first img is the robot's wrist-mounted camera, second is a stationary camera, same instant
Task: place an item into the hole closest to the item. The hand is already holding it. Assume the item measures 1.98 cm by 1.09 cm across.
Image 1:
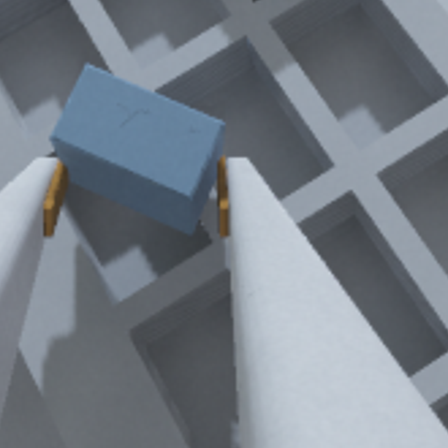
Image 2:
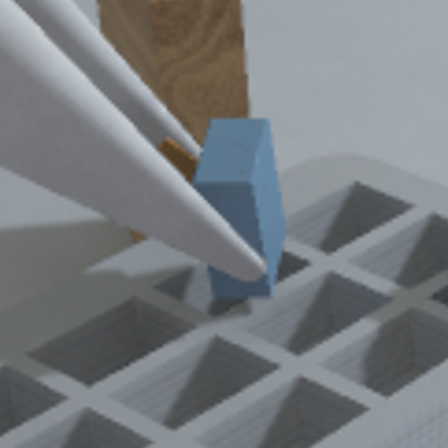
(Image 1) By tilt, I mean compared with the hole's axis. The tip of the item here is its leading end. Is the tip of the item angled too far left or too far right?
Too far left
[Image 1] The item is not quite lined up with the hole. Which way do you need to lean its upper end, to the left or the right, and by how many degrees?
To the left, 9°
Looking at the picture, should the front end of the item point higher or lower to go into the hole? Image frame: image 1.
lower
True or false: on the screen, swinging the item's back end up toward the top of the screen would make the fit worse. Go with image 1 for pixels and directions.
False
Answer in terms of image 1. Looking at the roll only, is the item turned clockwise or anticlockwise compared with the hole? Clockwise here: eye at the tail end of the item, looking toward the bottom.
Anticlockwise
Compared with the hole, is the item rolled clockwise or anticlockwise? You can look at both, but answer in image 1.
Anticlockwise
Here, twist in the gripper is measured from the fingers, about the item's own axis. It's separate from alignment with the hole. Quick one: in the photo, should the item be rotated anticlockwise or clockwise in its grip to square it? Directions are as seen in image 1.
It should be rotated anticlockwise in its grip.
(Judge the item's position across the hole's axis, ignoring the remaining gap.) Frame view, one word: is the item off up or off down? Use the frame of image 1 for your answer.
up
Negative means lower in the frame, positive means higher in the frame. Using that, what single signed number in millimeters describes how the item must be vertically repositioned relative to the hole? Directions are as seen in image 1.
-2.5 mm
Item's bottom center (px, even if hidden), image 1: (146, 175)
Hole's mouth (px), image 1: (122, 200)
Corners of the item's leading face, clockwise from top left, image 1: (103, 120), (217, 170), (190, 232), (74, 181)
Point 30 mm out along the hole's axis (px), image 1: (73, 134)
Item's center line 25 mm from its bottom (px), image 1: (138, 135)
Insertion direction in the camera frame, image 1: [0.16, 0.47, 0.87]
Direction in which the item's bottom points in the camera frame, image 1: [0.00, 0.39, 0.92]
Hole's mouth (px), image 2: (233, 275)
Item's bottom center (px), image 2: (250, 265)
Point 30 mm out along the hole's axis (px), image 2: (221, 135)
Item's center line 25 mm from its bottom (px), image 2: (232, 161)
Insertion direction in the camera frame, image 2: [-0.03, 0.84, 0.53]
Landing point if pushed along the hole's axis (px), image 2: (252, 283)
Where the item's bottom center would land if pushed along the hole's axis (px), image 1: (151, 183)
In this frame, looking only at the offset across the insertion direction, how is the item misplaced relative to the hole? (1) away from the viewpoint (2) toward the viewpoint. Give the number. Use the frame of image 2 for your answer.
2
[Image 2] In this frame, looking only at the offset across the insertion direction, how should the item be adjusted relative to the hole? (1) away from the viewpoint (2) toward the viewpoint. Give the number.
1
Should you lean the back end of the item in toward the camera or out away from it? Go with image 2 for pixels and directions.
away
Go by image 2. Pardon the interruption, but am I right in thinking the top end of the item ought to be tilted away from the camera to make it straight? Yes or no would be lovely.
Yes
